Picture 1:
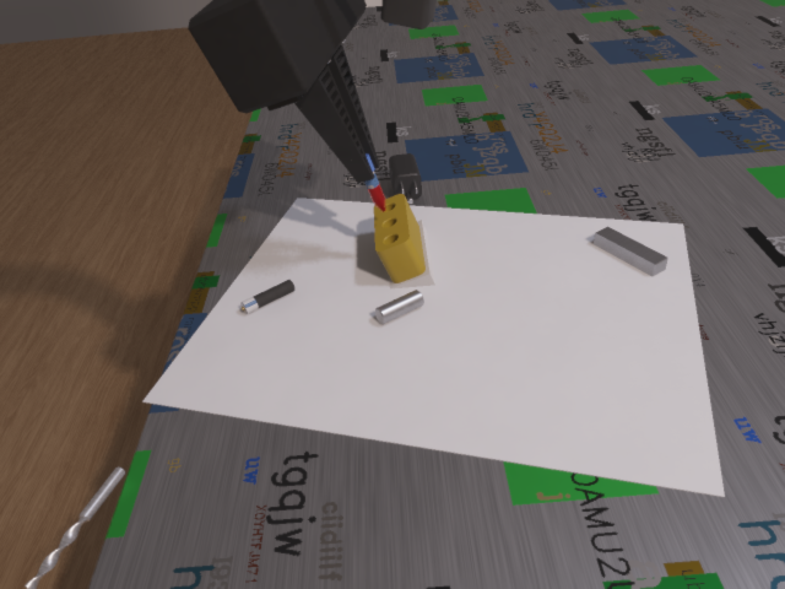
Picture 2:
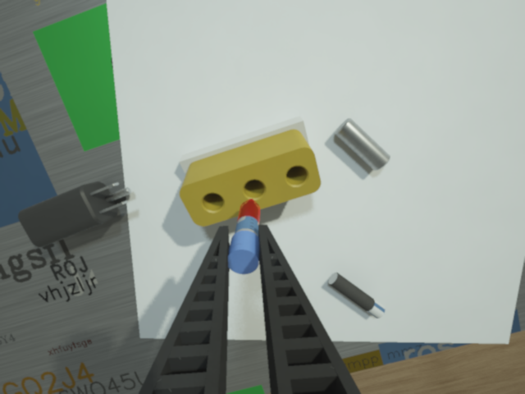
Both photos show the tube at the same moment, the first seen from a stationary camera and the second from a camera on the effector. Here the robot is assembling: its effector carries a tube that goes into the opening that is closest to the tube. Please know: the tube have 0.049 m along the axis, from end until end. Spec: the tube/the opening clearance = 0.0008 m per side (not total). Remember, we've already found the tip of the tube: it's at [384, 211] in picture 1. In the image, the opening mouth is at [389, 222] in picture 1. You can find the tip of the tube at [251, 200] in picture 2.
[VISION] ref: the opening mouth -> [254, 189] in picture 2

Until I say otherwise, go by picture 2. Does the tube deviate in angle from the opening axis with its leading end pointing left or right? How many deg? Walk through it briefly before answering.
Leading end at [251, 200]
30 mm back along its center line: [246, 233]
If it were straight, that would be at [254, 234]
The difference has a component of 7.2 px left
At about 2.27 px/mm, that's 7.2 / 2.27 = 3.2 mm
Its rear end leans asin(3.2 / 30) = 6° that way, so its leading end points right
So: Right, 6°
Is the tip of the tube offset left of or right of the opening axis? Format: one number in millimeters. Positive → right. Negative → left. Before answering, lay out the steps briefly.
Leading end at [251, 200], opening at [254, 189]
Gap along the axis ≈ 10.0 mm
Pushed straight in, it lands at [250, 191]
Its miss has a component of 4.0 px left
Scale that way ≈ 1.77 px/mm
Offset = 4.0 / 1.77 = 2.3 mm
So: -2.3
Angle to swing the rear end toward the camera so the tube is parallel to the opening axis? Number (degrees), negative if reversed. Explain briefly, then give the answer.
Leading end at [251, 200]
30 mm back along its center line: [246, 233]
If it were straight, that would be at [254, 234]
The difference has a component of 1.6 px toward the camera
At about 1.82 px/mm, that's 1.6 / 1.82 = 0.9 mm
Its rear end leans asin(0.9 / 30) = 2° that way, so its leading end points away from the camera
So: -2
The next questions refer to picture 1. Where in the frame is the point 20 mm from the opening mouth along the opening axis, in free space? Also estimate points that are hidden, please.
[379, 203]
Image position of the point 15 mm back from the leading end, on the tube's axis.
[377, 195]
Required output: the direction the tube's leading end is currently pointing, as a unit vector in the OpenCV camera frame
[0.35, 0.79, 0.50]
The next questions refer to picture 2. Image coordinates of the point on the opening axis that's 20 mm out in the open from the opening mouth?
[256, 208]
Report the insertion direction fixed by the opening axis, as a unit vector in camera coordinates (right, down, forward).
[-0.08, -0.49, 0.87]
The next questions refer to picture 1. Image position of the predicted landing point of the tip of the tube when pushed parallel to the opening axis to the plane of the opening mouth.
[388, 221]
